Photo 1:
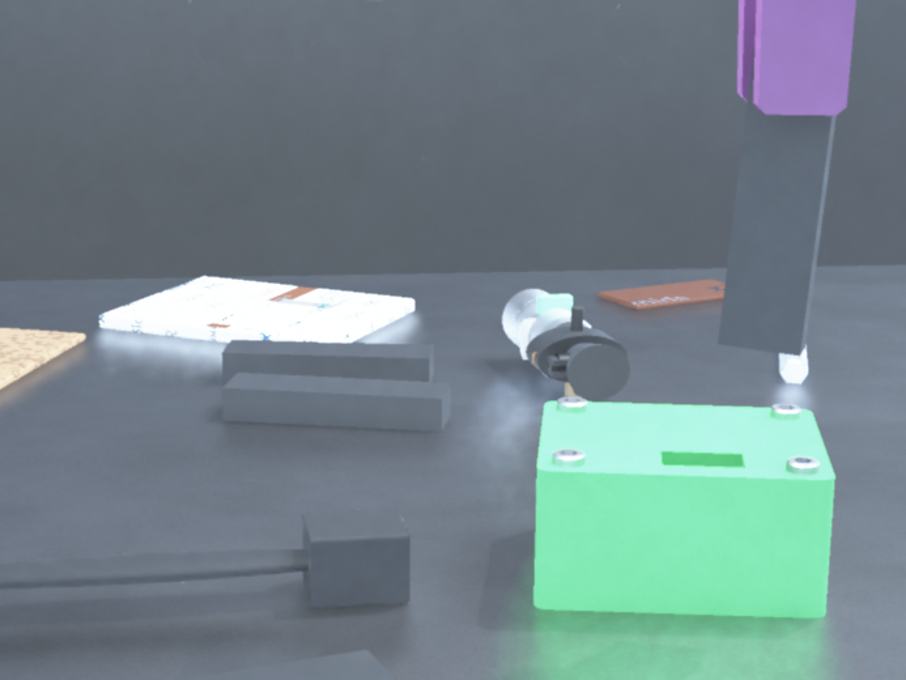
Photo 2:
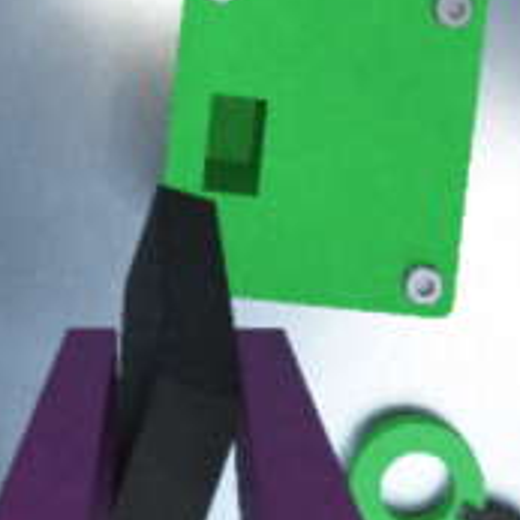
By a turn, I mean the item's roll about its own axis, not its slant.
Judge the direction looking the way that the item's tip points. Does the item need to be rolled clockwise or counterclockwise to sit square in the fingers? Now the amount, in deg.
18.2° counterclockwise
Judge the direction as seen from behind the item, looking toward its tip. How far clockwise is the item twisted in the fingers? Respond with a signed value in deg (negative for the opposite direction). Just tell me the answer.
18.2
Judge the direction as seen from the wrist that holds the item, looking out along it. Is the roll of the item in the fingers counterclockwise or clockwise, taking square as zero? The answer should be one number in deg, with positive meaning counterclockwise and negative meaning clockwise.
-18.2
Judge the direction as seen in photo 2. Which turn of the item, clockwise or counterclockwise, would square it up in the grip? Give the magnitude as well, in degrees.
18.2° counterclockwise
